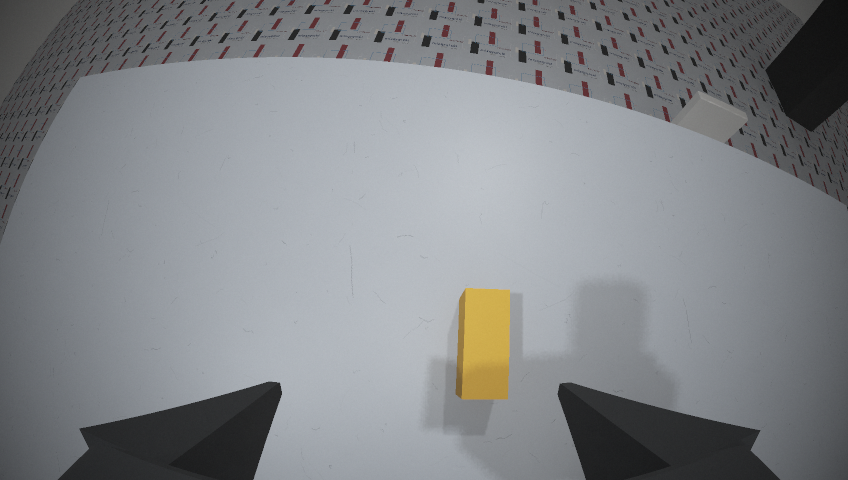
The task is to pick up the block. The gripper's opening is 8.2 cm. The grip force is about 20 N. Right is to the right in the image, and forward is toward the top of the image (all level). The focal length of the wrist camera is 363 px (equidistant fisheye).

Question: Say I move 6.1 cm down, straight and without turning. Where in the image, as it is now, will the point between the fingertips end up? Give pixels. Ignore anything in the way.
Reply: (419, 383)

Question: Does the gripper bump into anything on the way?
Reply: No
